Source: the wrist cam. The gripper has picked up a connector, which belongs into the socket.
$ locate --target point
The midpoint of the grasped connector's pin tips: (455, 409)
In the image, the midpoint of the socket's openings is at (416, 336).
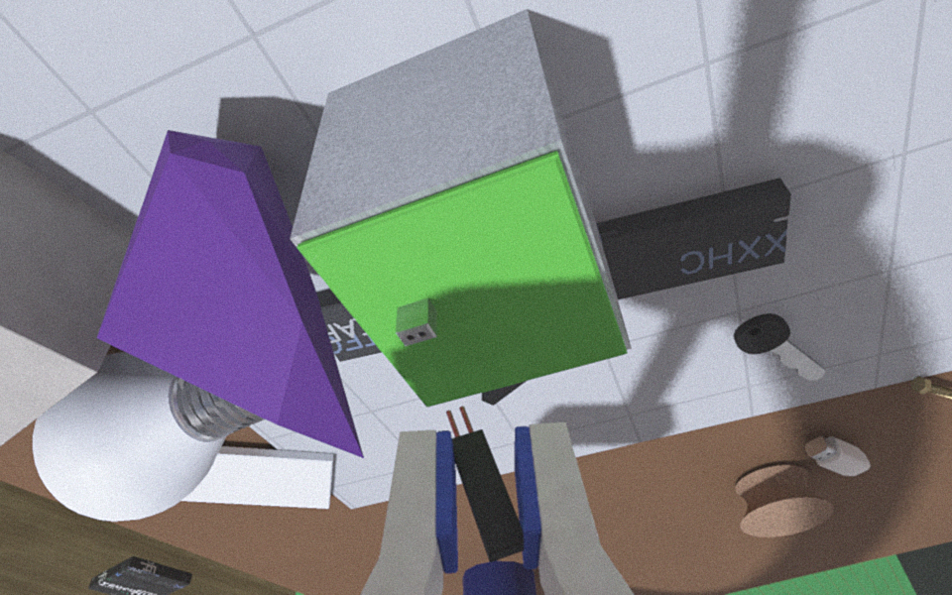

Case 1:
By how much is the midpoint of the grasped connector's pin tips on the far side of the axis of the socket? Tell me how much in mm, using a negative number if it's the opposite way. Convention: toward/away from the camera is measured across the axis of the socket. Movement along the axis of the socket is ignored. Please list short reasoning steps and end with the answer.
Tip at (455, 409), socket at (416, 336)
Gap along the axis ≈ 15.8 mm
Pushed straight in, it lands at (453, 343)
Its miss has a component of 6.8 px away from the camera
Scale that way ≈ 3.29 px/mm
Offset = 6.8 / 3.29 = 2.1 mm
Final answer: +2.1

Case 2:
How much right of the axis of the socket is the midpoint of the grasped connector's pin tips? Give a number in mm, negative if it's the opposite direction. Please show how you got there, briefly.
Tip at (455, 409), socket at (416, 336)
Gap along the axis ≈ 15.8 mm
Pushed straight in, it lands at (453, 343)
Its miss has a component of 37.5 px right
Scale that way ≈ 5.04 px/mm
Offset = 37.5 / 5.04 = 7.4 mm
Final answer: +7.4

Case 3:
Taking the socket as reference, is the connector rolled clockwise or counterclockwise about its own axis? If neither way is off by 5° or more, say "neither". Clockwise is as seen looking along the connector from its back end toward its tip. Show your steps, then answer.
Across its tip, its midline runs from (446, 412) to (464, 406)
Matched to the socket, that would run from (446, 414) to (463, 405)
So it's rolled about 19° clockwise
Final answer: Clockwise

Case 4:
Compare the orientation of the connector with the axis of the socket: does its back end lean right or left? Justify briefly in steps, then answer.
Tip at (455, 409)
20 mm back along its center line: (492, 508)
If it were straight, that would be at (457, 514)
The difference has a component of 34.7 px right
At about 6.24 px/mm, that's 34.7 / 6.24 = 5.6 mm
Its back end leans asin(5.6 / 20) = 16° that way, so its tip points left
Final answer: Right

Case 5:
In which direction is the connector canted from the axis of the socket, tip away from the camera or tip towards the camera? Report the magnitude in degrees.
1° away

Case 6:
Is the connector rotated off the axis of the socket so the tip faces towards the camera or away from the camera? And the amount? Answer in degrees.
1° away
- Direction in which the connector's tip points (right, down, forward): [-0.31, -0.67, 0.67]
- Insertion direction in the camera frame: [-0.04, -0.71, 0.70]
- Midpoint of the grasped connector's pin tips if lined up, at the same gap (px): (414, 403)
